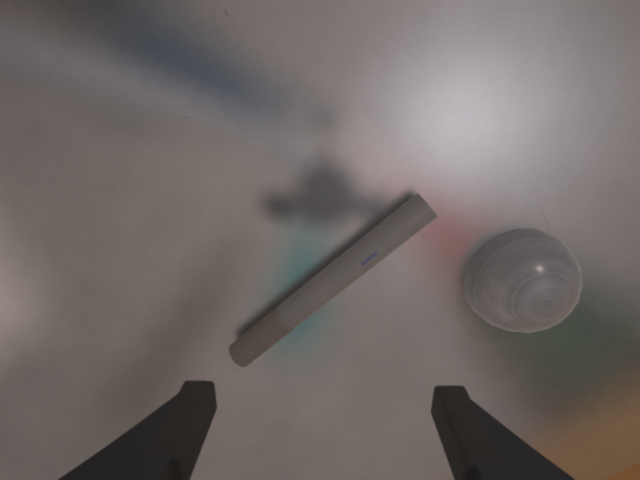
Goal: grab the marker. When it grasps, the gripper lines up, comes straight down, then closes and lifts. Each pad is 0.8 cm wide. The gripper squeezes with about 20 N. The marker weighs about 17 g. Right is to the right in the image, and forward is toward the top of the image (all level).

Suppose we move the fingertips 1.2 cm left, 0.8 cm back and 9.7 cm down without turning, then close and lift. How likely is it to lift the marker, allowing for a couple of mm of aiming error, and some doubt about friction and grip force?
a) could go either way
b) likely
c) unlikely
b
